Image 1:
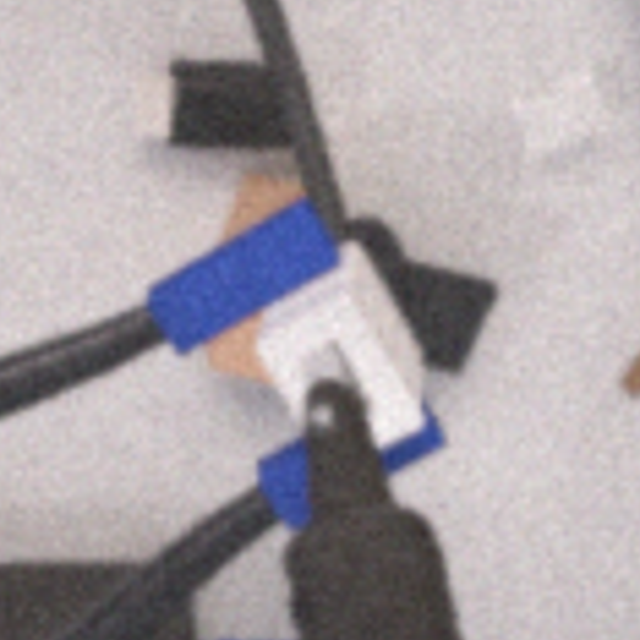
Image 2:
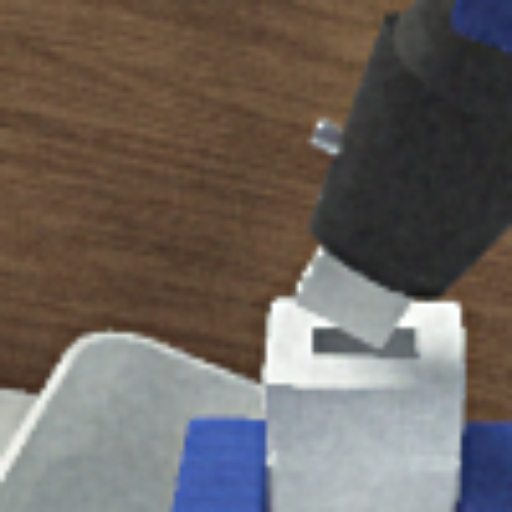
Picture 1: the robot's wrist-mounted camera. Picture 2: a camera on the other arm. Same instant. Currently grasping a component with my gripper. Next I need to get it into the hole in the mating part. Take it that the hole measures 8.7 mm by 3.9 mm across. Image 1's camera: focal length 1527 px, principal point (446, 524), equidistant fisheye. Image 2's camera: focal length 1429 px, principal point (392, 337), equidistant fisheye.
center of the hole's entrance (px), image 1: (339, 384)
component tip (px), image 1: (329, 375)
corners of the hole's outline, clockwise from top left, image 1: (302, 357), (335, 340), (377, 410), (344, 427)
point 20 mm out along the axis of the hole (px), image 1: (331, 456)
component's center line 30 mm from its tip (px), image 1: (373, 606)
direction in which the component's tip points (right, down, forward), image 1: [-0.18, -0.74, 0.65]
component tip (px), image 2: (340, 315)
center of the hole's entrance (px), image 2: (365, 342)
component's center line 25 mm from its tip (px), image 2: (490, 79)
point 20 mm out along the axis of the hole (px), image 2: (368, 131)
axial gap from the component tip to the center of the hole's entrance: 0.27 cm
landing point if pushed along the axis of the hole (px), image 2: (340, 341)
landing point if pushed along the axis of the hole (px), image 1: (330, 367)
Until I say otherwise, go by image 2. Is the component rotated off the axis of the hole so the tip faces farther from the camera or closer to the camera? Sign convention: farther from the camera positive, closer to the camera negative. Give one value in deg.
4
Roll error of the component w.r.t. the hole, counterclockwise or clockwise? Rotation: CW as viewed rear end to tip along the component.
clockwise
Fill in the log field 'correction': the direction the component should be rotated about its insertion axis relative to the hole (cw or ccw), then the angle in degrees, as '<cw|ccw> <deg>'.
ccw 12
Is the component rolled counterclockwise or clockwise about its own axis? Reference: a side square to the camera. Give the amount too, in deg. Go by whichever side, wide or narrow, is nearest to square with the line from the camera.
counterclockwise, 7 deg
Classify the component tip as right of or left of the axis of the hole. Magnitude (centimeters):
left, 0.21 cm
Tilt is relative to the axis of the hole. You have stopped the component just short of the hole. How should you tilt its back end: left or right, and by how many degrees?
Left, 26°
